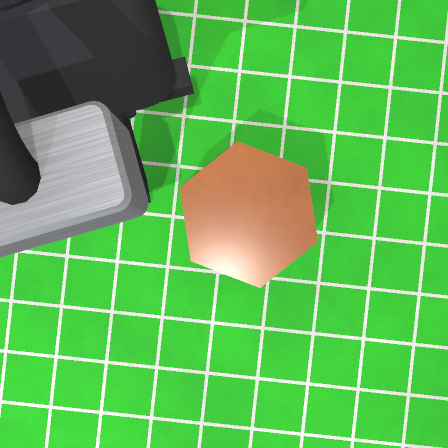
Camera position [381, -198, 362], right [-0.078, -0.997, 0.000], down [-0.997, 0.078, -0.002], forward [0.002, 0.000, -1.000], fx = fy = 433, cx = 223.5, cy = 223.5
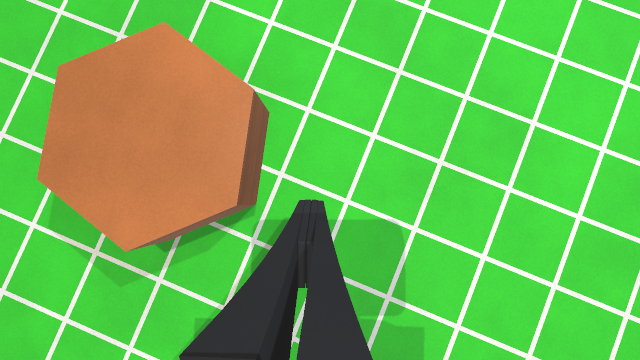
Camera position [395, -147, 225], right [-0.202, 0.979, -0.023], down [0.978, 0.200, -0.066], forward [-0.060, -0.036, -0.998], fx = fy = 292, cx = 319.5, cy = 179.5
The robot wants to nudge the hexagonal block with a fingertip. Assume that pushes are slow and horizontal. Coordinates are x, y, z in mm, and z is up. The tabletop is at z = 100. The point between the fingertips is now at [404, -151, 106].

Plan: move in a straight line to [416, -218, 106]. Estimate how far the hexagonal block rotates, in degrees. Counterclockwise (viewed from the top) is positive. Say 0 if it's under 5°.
-42

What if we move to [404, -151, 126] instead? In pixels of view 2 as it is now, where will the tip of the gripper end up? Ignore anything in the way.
[308, 222]
